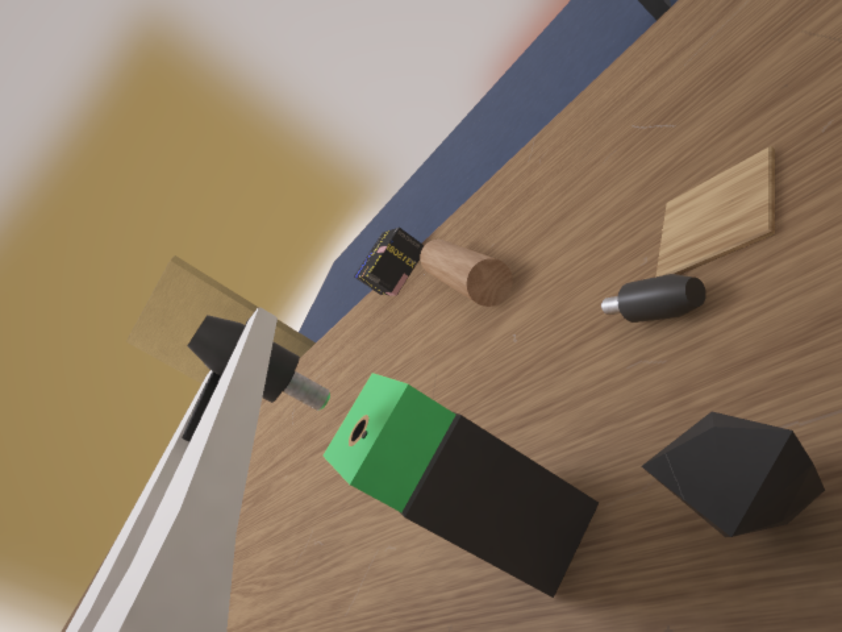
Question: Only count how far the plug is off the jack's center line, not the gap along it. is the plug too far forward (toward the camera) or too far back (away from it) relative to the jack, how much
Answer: too far back, 1.6 mm
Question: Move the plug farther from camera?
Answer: No
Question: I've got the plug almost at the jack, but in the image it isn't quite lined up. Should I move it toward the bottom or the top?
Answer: bottom
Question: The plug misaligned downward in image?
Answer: No
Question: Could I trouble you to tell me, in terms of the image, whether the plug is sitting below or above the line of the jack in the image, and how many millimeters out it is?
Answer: Above, 1.9 mm
